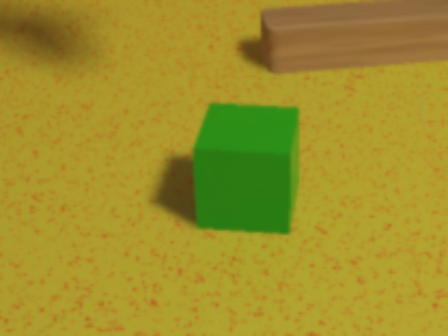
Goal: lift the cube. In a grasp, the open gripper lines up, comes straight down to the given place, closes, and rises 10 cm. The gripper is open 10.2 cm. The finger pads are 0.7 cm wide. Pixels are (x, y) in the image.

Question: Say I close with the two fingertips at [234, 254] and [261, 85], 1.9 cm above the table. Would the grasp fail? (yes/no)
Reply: no
